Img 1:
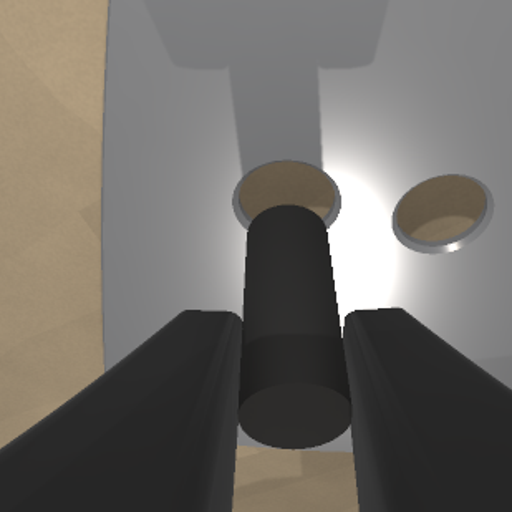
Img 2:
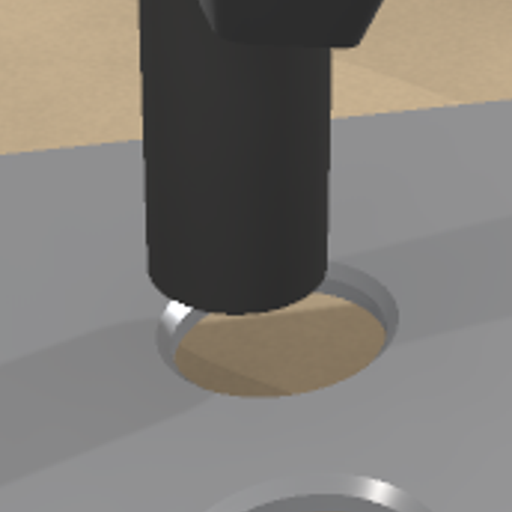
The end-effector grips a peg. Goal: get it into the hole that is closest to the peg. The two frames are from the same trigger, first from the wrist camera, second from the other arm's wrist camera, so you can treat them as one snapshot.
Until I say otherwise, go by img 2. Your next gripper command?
Tilt the peg's tail end 6° left, pivoting on its leading end. Shift the peg 2.1 mm right. Then slide it straight in.
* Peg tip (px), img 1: x=287, y=237
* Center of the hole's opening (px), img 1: x=286, y=203
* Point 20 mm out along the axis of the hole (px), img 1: x=287, y=298
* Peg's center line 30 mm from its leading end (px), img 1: x=294, y=389
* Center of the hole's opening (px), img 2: x=278, y=324
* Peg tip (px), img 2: x=237, y=264
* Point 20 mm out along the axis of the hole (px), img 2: x=247, y=58
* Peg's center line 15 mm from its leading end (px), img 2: x=236, y=59
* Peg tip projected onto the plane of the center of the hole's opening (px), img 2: x=246, y=331
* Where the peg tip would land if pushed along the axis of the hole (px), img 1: x=287, y=214
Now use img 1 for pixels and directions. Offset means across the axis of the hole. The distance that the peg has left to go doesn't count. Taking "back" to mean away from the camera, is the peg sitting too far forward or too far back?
too far back
